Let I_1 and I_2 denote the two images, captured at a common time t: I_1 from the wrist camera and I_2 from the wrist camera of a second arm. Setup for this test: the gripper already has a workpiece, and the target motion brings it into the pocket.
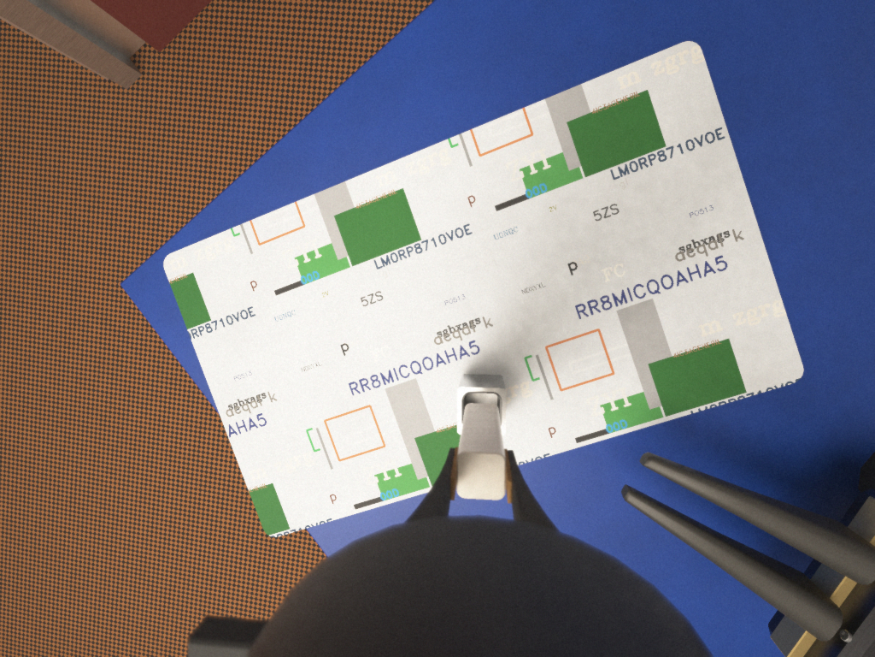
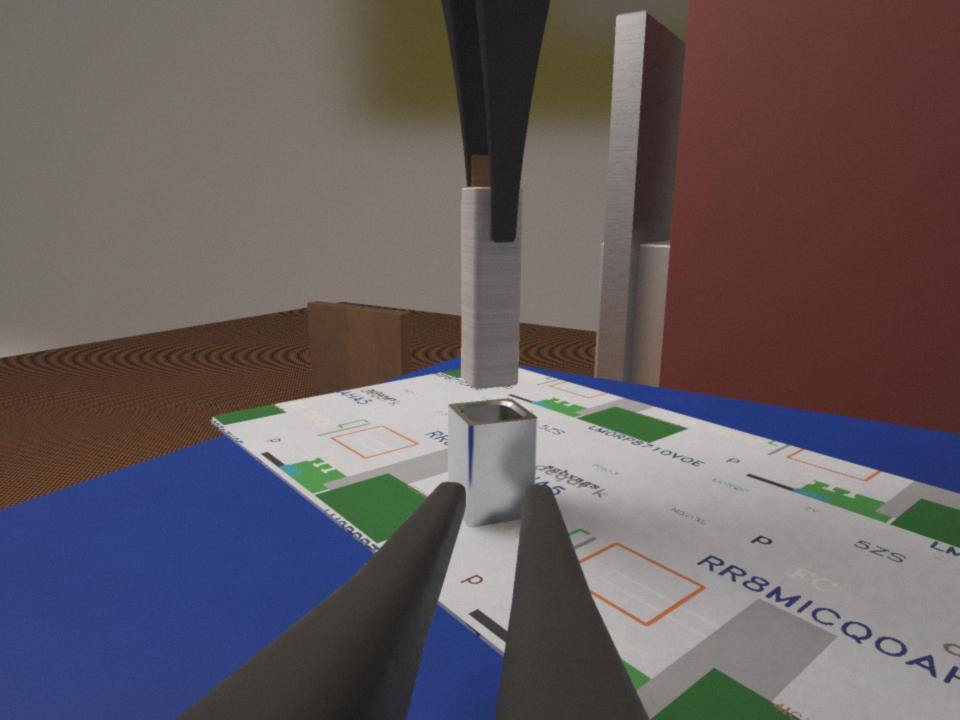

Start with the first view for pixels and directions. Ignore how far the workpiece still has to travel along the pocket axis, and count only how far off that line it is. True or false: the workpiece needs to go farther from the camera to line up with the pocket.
False
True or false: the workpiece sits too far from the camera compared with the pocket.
True
